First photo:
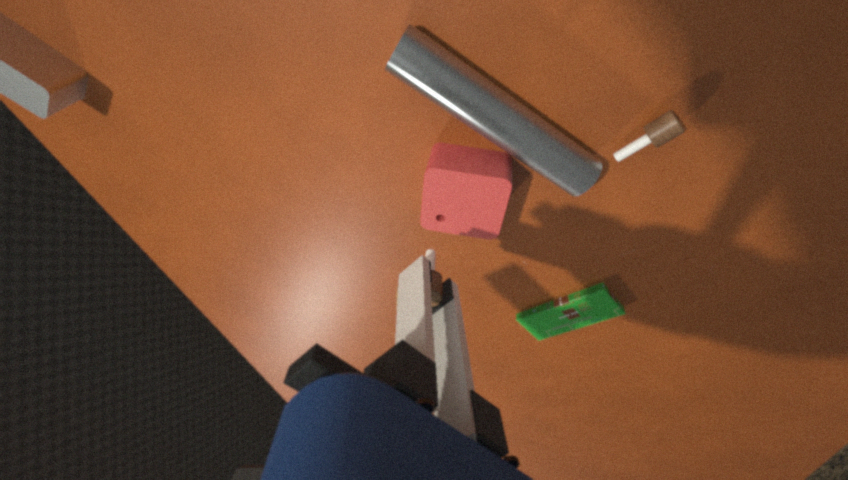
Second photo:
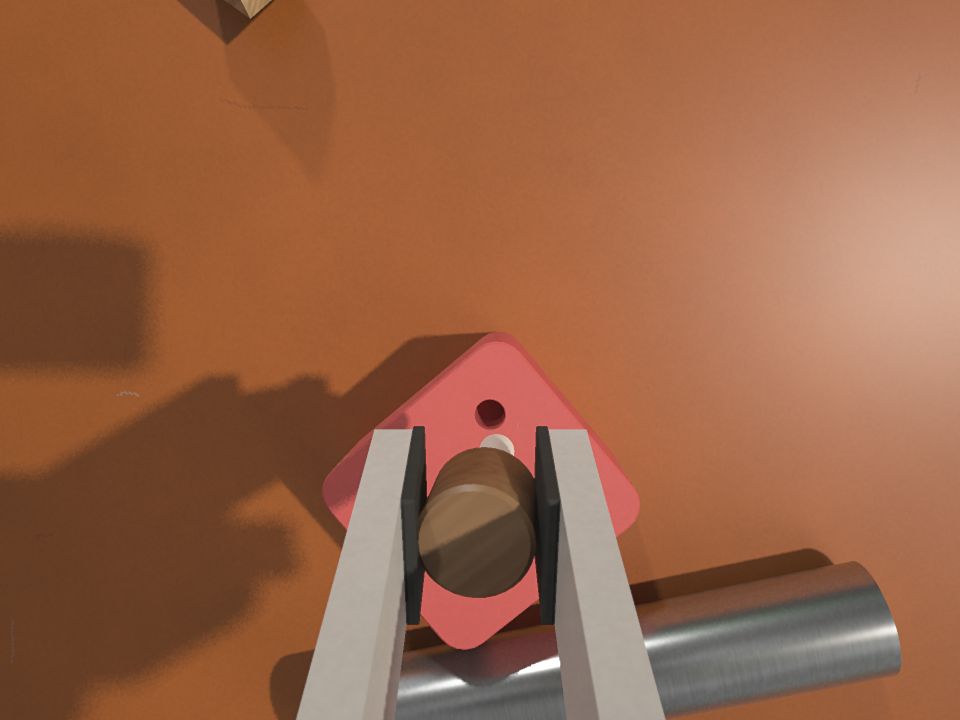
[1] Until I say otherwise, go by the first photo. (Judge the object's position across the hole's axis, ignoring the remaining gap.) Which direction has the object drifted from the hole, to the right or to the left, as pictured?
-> It has drifted to the left.

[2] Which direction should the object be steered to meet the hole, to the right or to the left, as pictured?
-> It should be steered to the right.

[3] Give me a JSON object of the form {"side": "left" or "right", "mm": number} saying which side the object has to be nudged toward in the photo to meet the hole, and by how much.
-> {"side": "right", "mm": 1.3}

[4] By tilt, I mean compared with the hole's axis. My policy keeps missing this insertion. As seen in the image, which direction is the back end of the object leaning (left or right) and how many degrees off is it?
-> Right, 6 degrees

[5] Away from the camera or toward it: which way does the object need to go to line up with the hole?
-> away

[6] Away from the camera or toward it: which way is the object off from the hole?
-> toward
